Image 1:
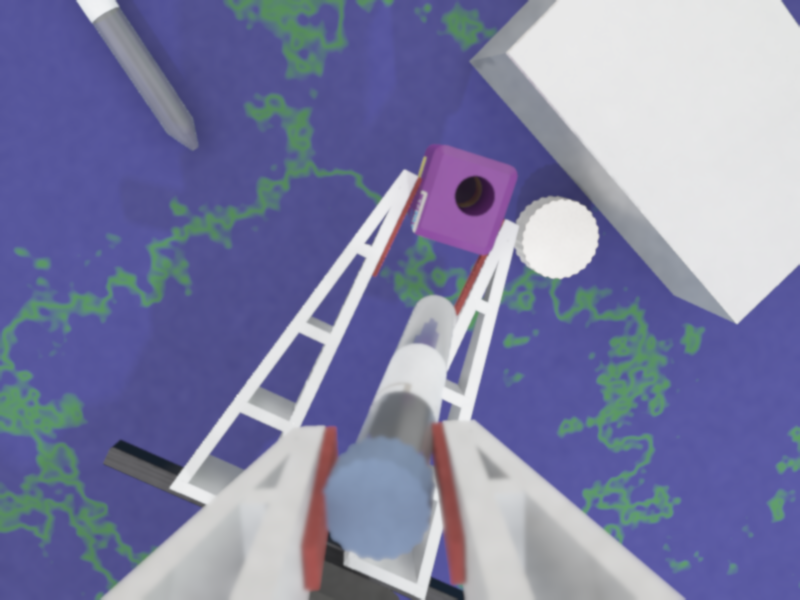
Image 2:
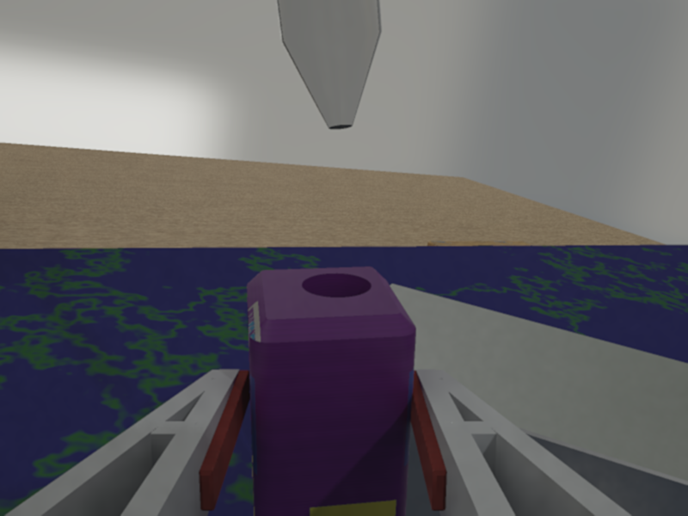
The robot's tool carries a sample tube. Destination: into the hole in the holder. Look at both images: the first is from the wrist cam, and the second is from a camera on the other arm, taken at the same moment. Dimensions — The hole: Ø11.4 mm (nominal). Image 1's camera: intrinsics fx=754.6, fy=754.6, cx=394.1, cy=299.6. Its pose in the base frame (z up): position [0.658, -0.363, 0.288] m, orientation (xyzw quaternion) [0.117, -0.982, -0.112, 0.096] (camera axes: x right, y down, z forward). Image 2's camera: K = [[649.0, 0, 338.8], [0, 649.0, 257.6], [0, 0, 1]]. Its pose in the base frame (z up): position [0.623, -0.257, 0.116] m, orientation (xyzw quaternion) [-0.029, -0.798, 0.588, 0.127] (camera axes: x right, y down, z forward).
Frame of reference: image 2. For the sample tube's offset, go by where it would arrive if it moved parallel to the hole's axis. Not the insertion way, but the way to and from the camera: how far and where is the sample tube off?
28.4 mm too close to the camera
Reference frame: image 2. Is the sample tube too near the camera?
Yes
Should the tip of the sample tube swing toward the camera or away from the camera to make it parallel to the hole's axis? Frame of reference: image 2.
toward
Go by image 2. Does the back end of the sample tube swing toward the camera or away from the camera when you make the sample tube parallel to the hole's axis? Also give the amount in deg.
away, 4°
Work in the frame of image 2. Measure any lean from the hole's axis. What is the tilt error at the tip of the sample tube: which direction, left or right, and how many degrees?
Right, 7°
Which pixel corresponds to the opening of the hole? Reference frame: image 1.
[474, 196]
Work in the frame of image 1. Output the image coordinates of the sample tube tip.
[436, 307]
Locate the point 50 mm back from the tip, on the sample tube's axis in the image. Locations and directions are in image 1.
[418, 368]
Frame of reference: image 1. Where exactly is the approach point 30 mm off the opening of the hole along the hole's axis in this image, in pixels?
[489, 205]
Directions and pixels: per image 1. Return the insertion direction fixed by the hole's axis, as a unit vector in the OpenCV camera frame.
[-0.01, -0.21, 0.98]
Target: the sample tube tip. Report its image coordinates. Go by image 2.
[340, 127]
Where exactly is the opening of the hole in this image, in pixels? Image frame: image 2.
[336, 284]
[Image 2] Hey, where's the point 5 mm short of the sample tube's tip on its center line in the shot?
[335, 79]
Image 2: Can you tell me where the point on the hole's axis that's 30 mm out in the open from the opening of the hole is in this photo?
[339, 96]
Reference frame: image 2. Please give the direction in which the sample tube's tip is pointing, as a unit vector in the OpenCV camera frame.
[0.10, 0.92, 0.37]
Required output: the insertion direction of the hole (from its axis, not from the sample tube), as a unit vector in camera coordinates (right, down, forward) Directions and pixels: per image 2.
[-0.02, 0.95, 0.31]
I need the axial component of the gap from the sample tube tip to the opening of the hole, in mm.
28.8 mm
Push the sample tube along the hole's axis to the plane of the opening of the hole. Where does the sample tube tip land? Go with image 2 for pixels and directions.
[336, 366]
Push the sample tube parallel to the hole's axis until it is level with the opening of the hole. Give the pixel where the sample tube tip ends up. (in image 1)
[430, 286]
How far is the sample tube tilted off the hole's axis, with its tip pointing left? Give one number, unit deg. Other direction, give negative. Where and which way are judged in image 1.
-8
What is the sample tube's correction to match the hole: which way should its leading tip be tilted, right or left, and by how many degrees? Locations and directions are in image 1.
Left, 8 degrees
